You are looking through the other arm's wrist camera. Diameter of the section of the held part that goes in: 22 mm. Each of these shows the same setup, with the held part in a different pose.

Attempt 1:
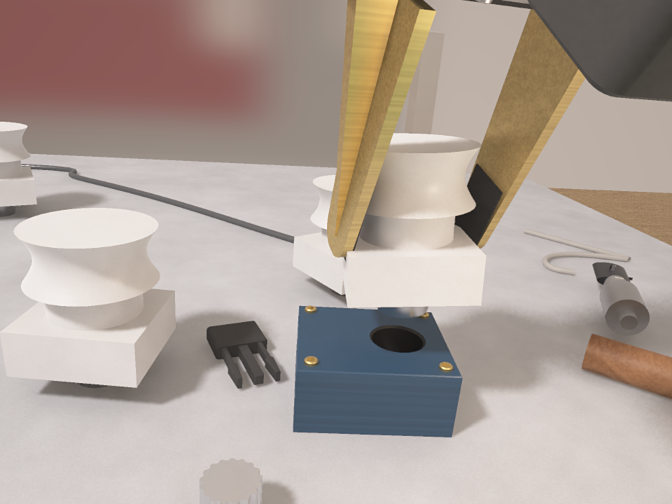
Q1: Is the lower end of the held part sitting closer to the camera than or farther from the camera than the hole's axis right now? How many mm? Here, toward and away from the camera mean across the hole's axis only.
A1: 0 mm

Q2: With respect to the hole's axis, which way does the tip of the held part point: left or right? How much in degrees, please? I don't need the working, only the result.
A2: 4 degrees right

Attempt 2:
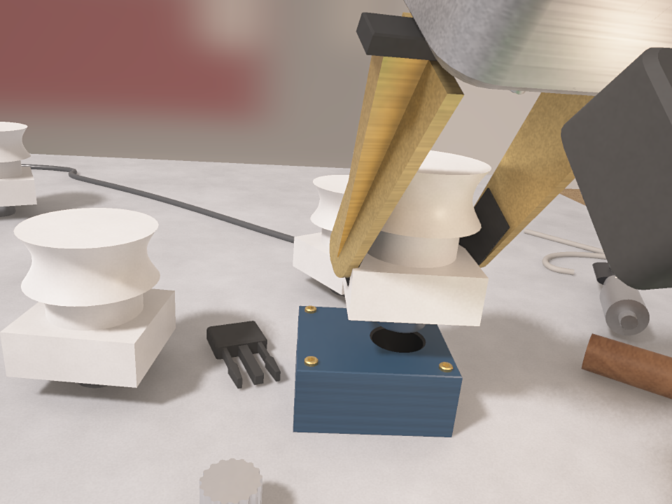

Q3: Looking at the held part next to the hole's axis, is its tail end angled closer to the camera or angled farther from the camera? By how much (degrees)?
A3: 0 degrees

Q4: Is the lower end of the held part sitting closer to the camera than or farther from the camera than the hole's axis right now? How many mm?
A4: 0 mm

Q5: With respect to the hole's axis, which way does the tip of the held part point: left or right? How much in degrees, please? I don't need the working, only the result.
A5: 0 degrees

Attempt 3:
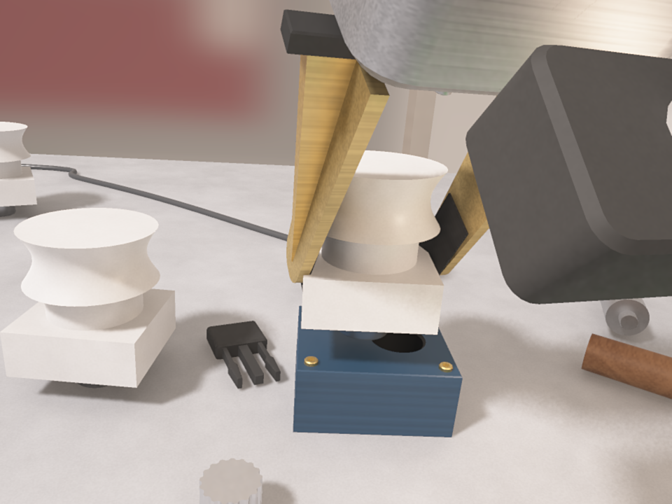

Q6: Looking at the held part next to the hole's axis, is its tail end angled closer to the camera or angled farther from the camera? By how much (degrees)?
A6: 1 degree closer

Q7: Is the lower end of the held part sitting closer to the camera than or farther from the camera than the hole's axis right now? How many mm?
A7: 8 mm closer

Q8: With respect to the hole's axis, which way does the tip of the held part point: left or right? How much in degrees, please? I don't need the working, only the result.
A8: 1 degree right

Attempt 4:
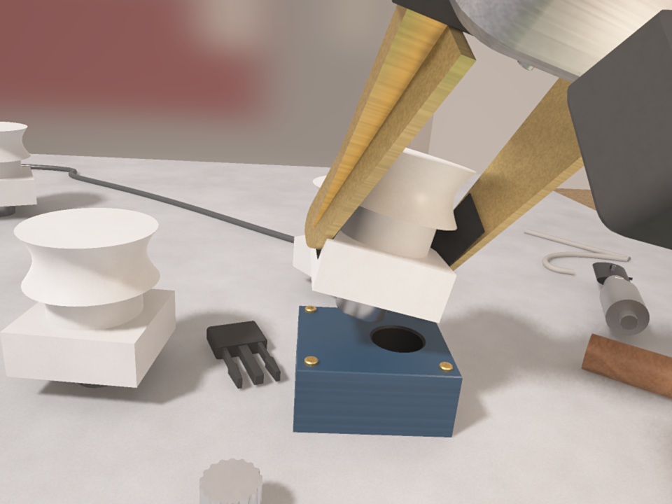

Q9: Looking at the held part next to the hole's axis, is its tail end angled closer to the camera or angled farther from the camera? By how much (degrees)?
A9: 6 degrees farther

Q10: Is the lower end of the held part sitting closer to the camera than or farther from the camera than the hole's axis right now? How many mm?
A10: 3 mm closer

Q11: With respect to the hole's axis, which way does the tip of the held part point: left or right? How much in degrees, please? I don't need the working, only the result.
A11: 11 degrees left
